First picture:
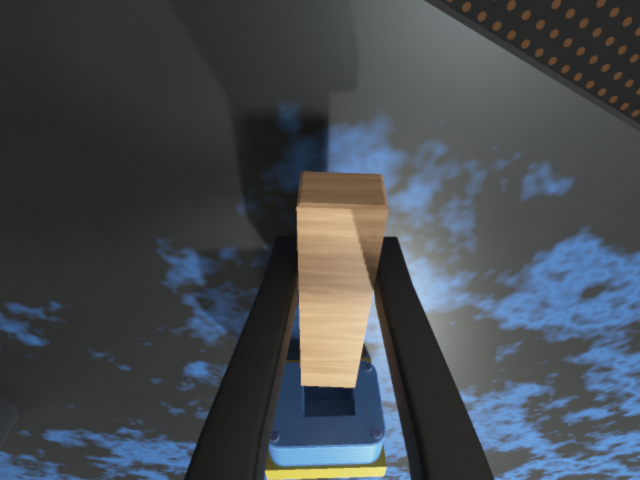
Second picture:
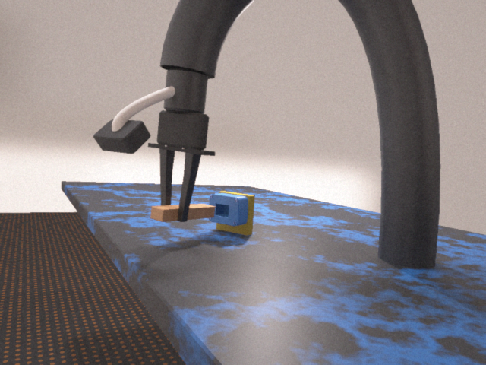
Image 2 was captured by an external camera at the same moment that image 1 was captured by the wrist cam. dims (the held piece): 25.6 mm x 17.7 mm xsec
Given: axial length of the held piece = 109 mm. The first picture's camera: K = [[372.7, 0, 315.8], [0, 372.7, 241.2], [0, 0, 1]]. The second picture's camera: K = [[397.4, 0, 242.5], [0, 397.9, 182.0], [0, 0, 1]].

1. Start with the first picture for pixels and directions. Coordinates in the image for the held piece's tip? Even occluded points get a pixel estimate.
(328, 370)

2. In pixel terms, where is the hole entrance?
(328, 397)

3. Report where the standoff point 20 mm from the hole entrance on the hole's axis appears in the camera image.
(328, 379)

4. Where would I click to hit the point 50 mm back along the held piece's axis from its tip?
(332, 309)

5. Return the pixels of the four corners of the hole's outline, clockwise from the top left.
(303, 381), (351, 379), (355, 414), (303, 416)

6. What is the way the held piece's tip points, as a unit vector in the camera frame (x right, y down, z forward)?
[-0.02, 0.73, 0.69]

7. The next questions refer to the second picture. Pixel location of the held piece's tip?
(209, 210)

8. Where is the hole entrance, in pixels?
(221, 210)

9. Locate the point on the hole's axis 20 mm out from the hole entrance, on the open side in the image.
(214, 211)

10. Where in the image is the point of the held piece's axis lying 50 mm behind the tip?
(186, 212)

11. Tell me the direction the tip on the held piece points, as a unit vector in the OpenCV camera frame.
[0.60, 0.01, 0.80]

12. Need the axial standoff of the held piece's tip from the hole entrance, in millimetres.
33.9 mm

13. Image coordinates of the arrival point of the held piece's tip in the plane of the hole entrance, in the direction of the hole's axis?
(222, 209)

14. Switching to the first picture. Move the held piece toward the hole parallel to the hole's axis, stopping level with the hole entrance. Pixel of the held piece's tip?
(327, 401)

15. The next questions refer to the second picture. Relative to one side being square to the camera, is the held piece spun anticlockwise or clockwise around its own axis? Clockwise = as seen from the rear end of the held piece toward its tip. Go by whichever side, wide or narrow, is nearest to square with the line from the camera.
clockwise

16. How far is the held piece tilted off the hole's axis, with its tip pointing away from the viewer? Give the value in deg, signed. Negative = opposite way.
-1

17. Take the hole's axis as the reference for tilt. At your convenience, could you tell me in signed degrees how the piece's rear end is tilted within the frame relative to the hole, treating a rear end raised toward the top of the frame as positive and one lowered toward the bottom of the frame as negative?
+2°

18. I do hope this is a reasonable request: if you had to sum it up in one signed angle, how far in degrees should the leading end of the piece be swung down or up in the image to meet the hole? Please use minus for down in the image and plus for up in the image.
+2°

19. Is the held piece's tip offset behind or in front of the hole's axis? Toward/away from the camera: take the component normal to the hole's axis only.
in front

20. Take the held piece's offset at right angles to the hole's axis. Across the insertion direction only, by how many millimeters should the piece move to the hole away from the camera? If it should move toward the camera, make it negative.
+1.0 mm

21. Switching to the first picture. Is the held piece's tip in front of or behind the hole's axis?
in front

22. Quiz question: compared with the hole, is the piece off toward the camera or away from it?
Toward it
